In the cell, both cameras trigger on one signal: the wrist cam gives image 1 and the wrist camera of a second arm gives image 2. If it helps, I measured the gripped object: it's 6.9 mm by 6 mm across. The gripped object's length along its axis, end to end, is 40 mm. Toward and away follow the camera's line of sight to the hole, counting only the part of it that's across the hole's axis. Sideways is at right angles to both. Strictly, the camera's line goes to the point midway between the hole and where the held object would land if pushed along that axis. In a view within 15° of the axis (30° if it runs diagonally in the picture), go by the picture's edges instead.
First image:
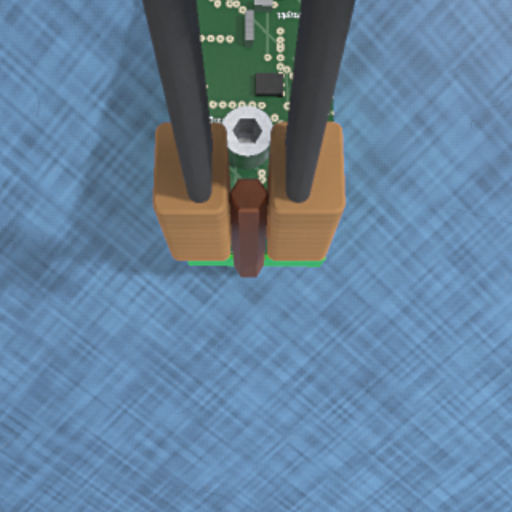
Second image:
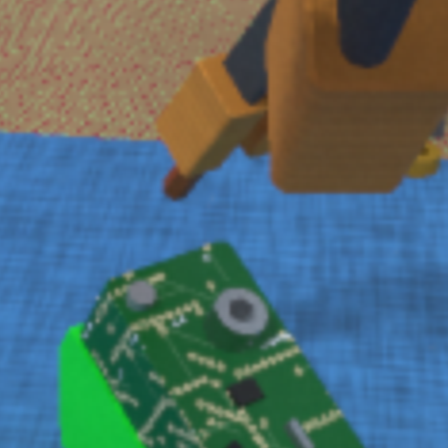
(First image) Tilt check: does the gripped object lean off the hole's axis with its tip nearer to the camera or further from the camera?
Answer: nearer

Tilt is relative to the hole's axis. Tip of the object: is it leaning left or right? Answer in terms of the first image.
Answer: Right.

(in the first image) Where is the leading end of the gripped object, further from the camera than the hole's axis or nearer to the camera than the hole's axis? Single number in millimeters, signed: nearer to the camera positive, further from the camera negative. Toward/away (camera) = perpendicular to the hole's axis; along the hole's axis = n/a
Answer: 33.5

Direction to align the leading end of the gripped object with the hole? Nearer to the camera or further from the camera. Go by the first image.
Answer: further
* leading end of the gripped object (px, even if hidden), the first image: [248, 265]
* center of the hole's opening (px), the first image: [247, 130]
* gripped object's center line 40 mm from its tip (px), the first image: [248, 194]
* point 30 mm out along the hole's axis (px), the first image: [253, 66]
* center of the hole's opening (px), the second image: [242, 310]
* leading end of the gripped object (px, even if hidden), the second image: [173, 190]
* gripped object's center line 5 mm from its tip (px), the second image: [181, 179]
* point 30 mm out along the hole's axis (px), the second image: [291, 240]
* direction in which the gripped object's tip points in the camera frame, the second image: [-0.35, 0.45, 0.82]
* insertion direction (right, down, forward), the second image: [-0.27, 0.52, 0.81]
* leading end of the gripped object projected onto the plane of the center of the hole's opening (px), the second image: [168, 198]
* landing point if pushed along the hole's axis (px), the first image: [248, 268]

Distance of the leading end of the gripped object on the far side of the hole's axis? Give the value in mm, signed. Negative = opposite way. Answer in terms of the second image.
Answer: 17.7

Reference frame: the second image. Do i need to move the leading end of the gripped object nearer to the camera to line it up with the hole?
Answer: yes
